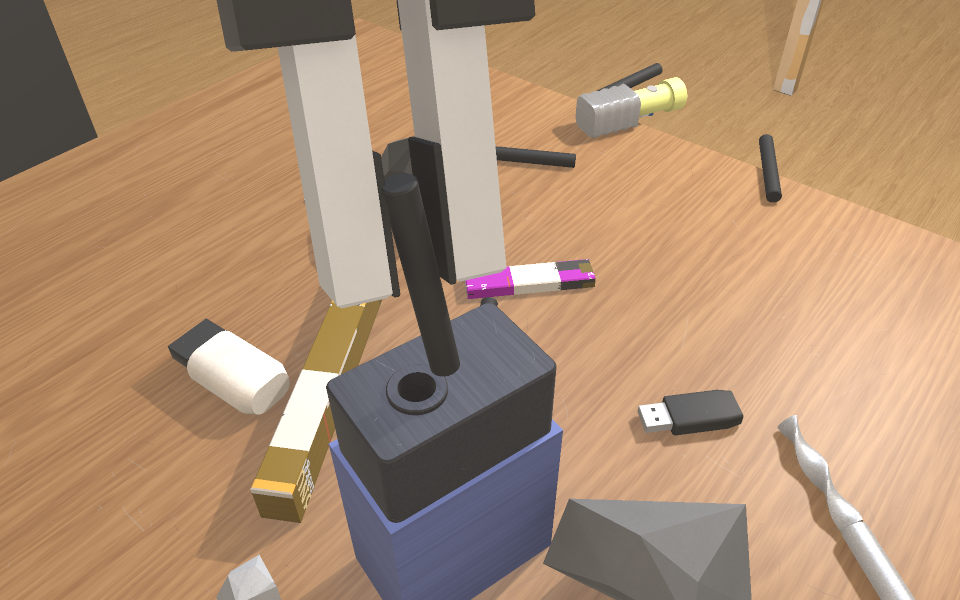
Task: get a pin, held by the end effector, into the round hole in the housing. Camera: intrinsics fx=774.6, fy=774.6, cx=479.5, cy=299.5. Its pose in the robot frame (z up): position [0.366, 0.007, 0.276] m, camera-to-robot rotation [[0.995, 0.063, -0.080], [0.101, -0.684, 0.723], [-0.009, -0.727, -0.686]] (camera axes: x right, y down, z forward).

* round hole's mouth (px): [416, 386]
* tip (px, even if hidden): [445, 366]
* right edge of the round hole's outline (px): [436, 385]
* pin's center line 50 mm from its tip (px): [410, 230]
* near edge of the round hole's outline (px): [417, 401]
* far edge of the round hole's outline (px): [415, 372]
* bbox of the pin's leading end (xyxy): [432, 356, 458, 376]
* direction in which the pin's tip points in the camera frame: [0.14, 0.72, 0.68]
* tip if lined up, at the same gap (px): [415, 377]
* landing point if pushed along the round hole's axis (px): [446, 375]

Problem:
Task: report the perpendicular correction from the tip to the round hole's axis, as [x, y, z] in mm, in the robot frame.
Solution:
[-7.8, -4.9, 0.0]

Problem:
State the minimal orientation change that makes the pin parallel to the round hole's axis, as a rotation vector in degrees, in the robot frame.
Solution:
[-1, 7, 0]

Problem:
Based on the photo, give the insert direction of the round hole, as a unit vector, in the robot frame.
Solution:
[0.00, 0.00, -1.00]

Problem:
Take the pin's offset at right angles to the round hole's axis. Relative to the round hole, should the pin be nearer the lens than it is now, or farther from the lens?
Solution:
Nearer

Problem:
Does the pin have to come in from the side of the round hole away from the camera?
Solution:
Yes

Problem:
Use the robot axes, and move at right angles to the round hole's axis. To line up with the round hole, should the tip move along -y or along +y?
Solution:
-y

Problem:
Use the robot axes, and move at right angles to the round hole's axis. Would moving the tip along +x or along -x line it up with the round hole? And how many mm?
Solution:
-x, 7.8 mm

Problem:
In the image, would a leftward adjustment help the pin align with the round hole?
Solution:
Yes

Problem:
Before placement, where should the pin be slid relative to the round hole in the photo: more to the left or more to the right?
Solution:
It should be slid more to the left.
